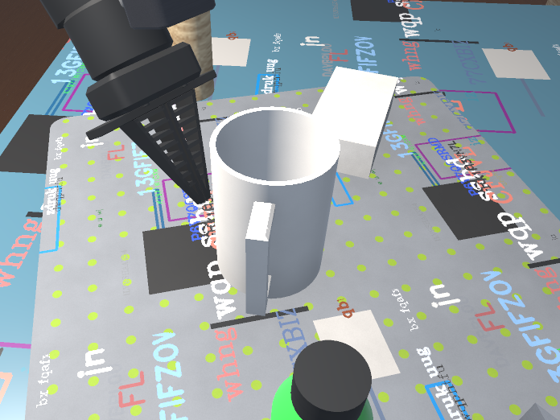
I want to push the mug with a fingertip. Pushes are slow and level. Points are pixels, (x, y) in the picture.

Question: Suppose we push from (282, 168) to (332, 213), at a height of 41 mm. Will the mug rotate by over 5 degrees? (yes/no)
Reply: yes
